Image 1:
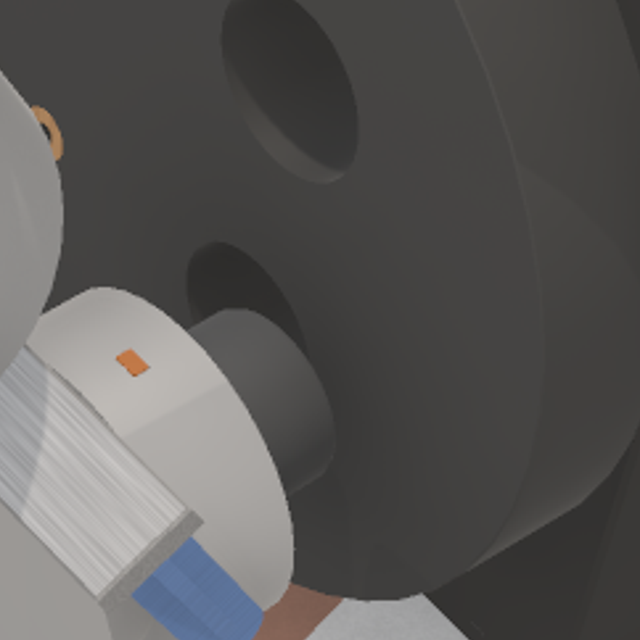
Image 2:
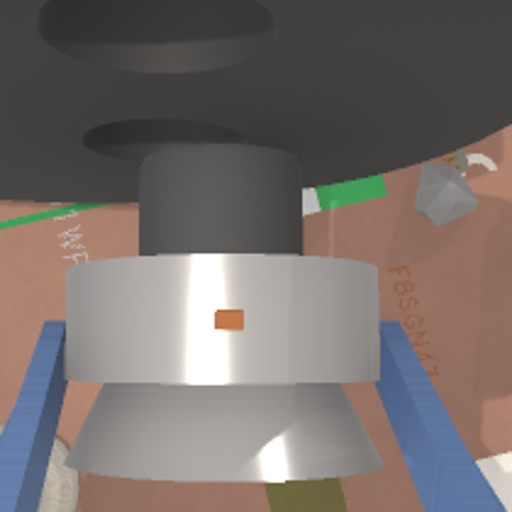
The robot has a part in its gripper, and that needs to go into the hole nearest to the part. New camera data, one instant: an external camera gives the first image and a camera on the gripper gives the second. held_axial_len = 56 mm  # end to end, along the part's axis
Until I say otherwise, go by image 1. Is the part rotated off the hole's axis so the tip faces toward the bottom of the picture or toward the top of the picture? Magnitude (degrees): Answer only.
Up, 2°

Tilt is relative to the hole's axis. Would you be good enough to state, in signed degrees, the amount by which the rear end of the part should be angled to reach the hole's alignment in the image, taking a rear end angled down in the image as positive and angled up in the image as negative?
-2°

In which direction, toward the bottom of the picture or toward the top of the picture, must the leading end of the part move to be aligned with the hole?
Up

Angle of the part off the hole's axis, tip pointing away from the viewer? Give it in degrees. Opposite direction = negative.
-1

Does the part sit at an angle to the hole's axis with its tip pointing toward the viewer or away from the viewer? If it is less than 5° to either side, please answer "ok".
ok

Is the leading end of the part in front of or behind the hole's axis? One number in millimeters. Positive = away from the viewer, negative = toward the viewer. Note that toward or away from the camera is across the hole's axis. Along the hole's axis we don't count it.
-3.0

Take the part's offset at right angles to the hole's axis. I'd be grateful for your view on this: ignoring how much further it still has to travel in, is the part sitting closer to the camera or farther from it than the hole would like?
closer
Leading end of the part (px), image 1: (274, 391)
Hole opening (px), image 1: (247, 330)
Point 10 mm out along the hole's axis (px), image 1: (199, 356)
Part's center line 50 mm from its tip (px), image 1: (27, 538)
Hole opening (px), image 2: (165, 143)
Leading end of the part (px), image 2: (220, 161)
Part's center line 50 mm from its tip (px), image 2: (221, 427)
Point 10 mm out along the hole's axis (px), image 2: (163, 194)
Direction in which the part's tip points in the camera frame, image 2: [0.00, -0.99, 0.13]
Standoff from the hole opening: 2.6 mm
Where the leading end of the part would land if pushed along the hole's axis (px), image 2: (220, 148)
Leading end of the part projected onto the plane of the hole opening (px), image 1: (287, 384)

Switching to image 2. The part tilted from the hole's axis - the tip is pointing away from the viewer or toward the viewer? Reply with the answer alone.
Toward

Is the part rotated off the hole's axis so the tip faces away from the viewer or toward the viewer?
Toward
